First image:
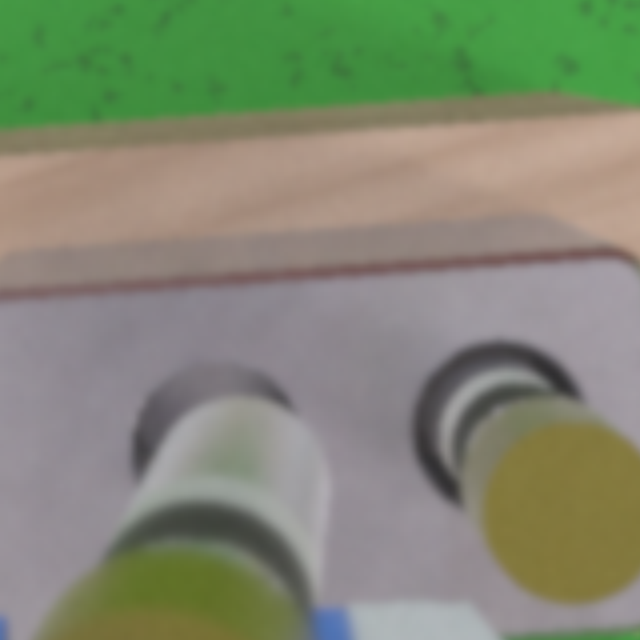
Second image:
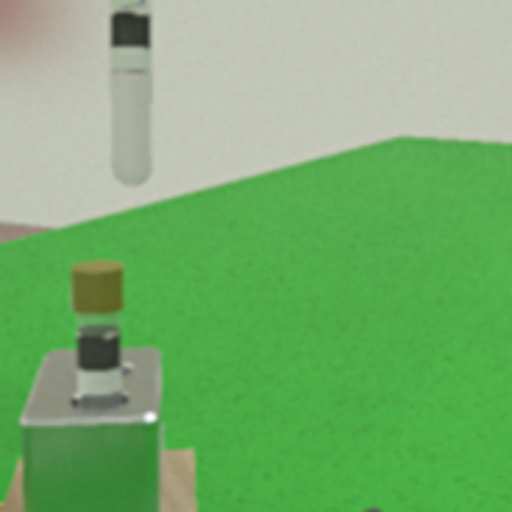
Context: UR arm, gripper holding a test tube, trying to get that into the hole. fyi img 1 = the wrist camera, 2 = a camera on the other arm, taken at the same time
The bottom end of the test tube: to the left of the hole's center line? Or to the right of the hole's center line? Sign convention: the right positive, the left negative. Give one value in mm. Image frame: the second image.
7
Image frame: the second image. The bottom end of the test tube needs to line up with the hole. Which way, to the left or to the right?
left
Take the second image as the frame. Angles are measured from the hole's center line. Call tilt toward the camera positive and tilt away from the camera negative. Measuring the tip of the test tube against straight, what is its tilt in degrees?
+6°
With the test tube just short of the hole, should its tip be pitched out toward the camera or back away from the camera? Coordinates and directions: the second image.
Back away from the camera
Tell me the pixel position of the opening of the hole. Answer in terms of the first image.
(217, 449)
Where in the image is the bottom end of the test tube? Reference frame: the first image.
(246, 469)
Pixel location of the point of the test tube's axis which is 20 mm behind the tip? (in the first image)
(222, 546)
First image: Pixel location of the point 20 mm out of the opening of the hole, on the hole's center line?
(226, 501)
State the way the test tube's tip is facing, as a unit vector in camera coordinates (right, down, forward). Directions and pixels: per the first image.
[0.09, 0.00, 1.00]
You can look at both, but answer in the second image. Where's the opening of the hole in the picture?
(105, 370)
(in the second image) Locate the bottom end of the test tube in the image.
(132, 185)
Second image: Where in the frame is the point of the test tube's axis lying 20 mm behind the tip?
(131, 103)
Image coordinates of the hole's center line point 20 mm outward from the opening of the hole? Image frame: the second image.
(104, 292)
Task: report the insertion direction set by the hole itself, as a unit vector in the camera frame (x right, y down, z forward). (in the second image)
[-0.02, 0.99, 0.17]
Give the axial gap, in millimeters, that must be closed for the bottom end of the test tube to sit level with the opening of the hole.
47 mm
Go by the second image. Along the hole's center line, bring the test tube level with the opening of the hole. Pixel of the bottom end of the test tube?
(134, 370)
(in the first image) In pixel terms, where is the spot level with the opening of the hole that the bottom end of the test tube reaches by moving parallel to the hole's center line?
(220, 356)
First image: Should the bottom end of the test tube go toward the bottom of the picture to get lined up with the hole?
yes
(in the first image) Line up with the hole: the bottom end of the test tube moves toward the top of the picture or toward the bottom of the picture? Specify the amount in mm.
7 mm down
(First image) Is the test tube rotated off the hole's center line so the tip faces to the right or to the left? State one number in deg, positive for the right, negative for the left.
6
